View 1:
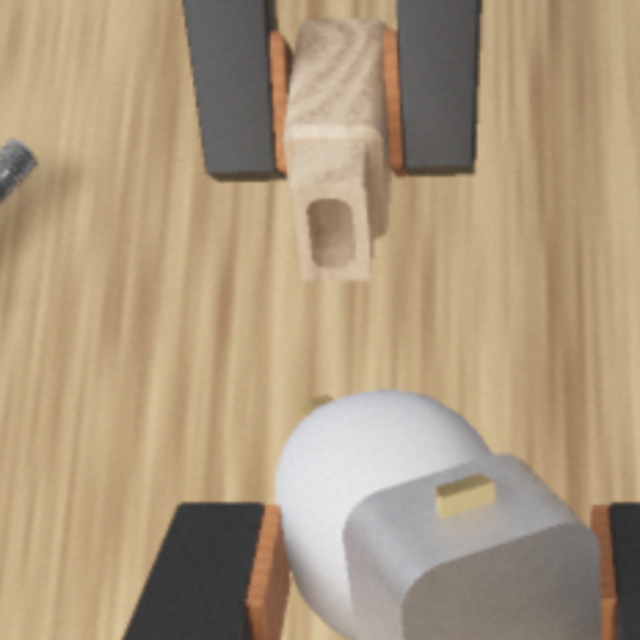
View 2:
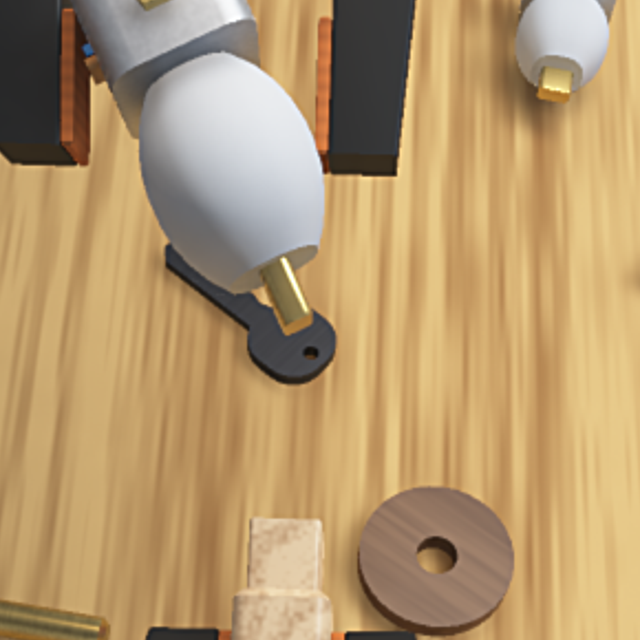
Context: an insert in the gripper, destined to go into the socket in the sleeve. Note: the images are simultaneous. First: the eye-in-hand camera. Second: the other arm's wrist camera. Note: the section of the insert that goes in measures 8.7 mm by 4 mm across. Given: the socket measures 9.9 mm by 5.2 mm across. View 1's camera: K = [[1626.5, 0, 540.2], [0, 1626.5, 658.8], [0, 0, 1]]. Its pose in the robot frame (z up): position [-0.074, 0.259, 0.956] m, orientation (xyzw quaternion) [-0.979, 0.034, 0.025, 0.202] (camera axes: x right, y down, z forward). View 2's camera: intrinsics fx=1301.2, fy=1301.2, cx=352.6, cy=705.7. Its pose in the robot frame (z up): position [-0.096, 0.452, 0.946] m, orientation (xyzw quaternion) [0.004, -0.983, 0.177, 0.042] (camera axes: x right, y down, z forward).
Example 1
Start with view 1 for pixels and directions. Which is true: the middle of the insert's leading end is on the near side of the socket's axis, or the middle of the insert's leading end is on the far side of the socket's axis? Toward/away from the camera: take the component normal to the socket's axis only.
Far side
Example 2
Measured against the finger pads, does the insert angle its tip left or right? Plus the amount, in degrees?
Left, 27°
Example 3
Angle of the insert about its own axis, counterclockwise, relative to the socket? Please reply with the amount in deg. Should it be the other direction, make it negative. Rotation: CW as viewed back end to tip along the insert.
0
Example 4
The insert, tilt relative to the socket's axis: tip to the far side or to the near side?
Far side
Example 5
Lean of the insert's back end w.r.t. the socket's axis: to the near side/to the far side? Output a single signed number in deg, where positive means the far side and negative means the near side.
-19
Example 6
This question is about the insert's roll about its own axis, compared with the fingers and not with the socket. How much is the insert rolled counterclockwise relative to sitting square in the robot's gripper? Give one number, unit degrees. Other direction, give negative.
+4
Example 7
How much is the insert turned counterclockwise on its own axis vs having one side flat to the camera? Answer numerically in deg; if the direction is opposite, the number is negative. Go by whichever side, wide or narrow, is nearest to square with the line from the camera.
-27
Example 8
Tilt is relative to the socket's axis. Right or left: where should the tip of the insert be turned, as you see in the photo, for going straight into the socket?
right
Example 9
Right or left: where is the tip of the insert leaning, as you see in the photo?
left
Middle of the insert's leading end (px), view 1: [320, 431]
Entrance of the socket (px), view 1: [332, 234]
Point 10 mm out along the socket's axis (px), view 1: [326, 292]
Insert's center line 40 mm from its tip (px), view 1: [487, 635]
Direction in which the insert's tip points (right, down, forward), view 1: [-0.46, -0.55, 0.70]
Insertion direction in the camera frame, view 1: [-0.02, -0.80, 0.61]
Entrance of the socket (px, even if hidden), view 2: [288, 532]
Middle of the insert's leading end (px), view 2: [298, 325]
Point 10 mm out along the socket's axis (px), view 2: [292, 451]
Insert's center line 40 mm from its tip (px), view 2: [160, 15]
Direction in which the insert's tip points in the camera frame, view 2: [0.41, 0.90, 0.13]
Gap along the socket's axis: 27.6 mm
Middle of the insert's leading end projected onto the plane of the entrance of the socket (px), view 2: [289, 540]
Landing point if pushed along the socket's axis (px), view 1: [336, 262]
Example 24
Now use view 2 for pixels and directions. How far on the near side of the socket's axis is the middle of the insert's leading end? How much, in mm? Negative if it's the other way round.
-3.9
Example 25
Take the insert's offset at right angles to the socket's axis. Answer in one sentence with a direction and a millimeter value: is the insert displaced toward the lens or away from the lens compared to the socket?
It is displaced 3.9 mm away from the lens.
